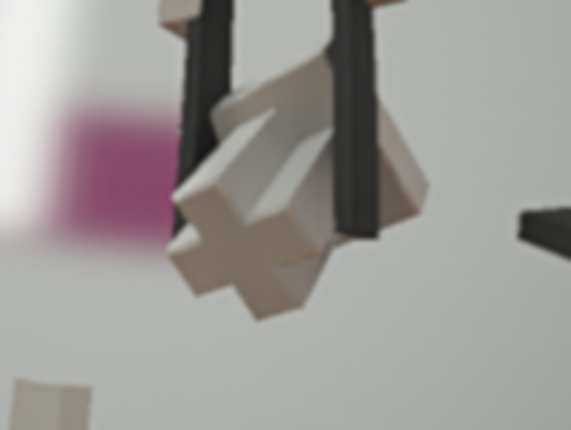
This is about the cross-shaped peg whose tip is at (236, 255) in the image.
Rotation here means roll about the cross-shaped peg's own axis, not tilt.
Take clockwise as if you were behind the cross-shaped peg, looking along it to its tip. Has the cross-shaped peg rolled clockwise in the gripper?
Yes

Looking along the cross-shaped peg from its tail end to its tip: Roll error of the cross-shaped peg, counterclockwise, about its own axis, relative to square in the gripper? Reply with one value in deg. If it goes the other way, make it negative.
-16.7
